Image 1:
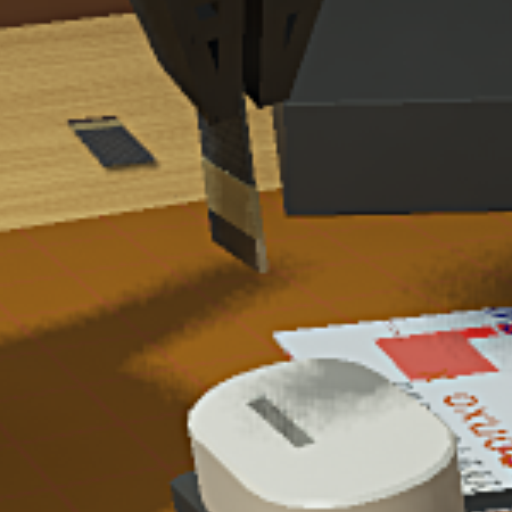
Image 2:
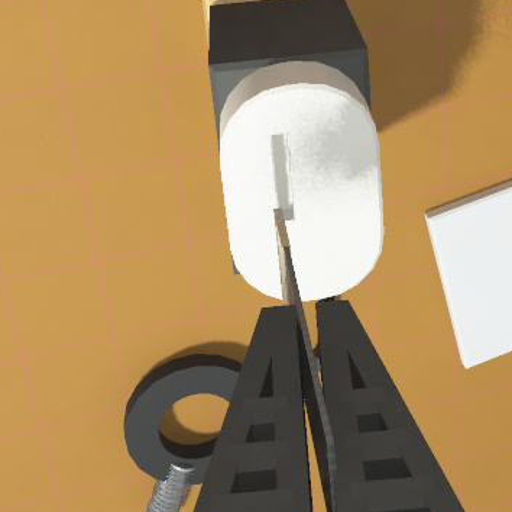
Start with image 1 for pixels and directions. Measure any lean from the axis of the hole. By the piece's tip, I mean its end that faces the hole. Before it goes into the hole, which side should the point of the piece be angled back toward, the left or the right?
It should be angled back toward the right.
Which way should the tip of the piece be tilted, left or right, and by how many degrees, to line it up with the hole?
Right, 2 degrees
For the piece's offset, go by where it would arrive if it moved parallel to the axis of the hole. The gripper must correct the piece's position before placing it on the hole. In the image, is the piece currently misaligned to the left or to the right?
To the left
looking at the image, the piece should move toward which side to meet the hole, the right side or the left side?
the right side
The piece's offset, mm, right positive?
-1.5 mm
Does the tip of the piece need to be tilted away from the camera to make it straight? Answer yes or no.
yes
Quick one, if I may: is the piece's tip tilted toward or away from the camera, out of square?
Toward
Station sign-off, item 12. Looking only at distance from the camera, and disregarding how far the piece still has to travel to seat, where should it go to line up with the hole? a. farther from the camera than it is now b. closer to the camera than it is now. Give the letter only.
a
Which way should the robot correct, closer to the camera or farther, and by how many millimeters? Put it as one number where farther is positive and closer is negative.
+0.7 mm
